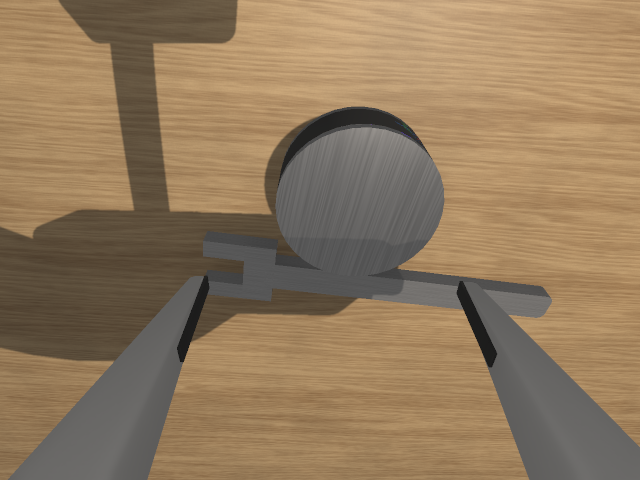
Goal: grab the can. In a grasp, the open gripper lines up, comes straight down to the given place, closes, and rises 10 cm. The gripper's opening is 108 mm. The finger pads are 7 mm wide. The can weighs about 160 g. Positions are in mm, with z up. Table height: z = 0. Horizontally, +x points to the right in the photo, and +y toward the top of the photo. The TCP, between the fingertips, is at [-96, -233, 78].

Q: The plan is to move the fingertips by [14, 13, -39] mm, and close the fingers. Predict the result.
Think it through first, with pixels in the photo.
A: Open fingertips: [251, 211] and [467, 216]
Their height above the table: 39 mm
Way in: clear.
Between the pads: nothing. They close 4 mm short of it.
Answer: The fingers miss it, and close on air.
